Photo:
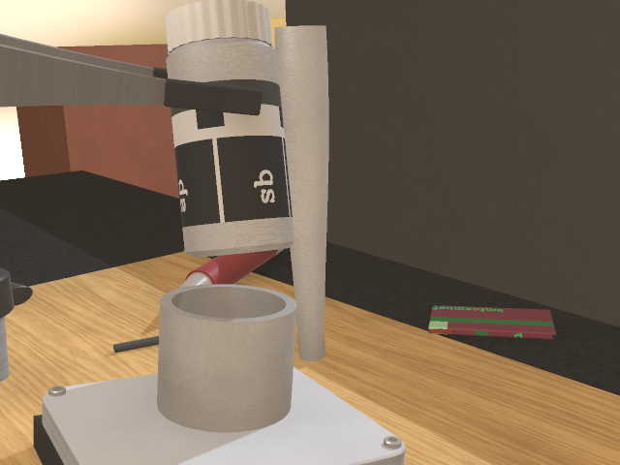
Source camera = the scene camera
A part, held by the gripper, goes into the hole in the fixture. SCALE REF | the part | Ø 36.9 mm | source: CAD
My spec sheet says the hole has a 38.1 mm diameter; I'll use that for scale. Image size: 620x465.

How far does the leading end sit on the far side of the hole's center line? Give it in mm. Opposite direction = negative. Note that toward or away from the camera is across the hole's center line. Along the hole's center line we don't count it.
4.0
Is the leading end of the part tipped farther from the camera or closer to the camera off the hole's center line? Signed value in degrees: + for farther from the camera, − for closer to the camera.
-11
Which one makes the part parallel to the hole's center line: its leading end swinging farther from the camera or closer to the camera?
Farther
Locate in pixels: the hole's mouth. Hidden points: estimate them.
(229, 301)
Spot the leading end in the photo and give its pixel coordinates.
(240, 252)
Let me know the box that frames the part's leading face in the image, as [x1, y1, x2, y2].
[191, 247, 288, 257]
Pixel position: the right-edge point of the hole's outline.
(285, 303)
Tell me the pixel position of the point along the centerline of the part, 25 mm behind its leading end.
(233, 178)
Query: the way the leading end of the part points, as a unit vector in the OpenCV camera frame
[0.10, 1.00, 0.00]
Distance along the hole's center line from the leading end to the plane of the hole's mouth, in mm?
16.0 mm
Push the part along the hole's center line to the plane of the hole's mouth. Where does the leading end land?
(238, 298)
